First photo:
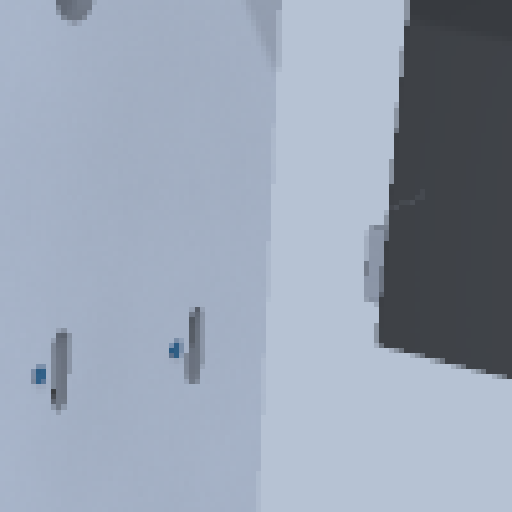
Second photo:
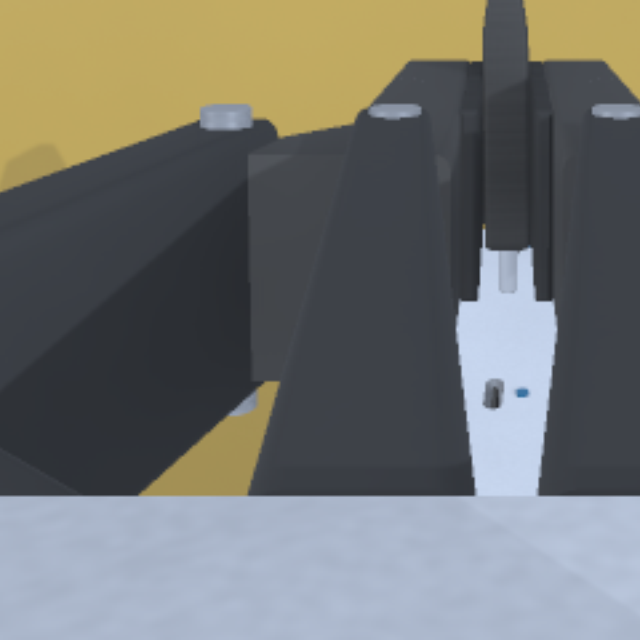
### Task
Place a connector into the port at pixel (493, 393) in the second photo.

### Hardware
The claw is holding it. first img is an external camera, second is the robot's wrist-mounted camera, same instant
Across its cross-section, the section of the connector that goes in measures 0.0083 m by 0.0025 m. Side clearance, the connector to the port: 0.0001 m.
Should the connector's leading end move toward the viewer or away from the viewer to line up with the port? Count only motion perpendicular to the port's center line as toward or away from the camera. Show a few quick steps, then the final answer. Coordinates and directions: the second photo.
The second photo: leading end at (508, 282), port at (493, 393)
The first photo: leading end at (369, 263), port at (195, 345)
Let g be the gap along the axis, d the offset away from the second photo's camera, and s the offset to the right in the second photo
s ≈ 2.1 mm
In the second photo it looks 14.0 mm out along the axis: 0.87 g + 0.49 d = 14.0
In the first photo it looks -10.9 mm across the axis (down is positive): 0.97 d + 0.23 s = -10.9
Solving: g = 22.7 mm, d = -11.7 mm
Answer: Away
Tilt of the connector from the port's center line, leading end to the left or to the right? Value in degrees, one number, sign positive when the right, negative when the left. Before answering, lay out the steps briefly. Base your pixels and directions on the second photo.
Leading end at (508, 282)
30 mm back along its center line: (505, 60)
If it were straight, that would be at (506, 63)
The difference has a component of 1.0 px to the left
At about 7.79 px/mm, that's 1.0 / 7.79 = 0.1 mm
Its tail end leans asin(0.1 / 30) = 0° that way
Answer: 0
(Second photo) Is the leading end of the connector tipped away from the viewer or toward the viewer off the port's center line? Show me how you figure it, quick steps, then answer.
If it were straight, the connector would be seen about 65° from end-on
It's seen about 68° from end-on
Its tail end leans 68 - 65 = 3° away from the viewer, so its leading end points toward the viewer
Answer: Toward
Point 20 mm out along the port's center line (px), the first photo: (355, 366)
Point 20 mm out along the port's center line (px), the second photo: (492, 265)
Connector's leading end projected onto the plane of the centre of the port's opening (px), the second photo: (509, 437)
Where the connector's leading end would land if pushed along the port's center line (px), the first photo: (185, 242)
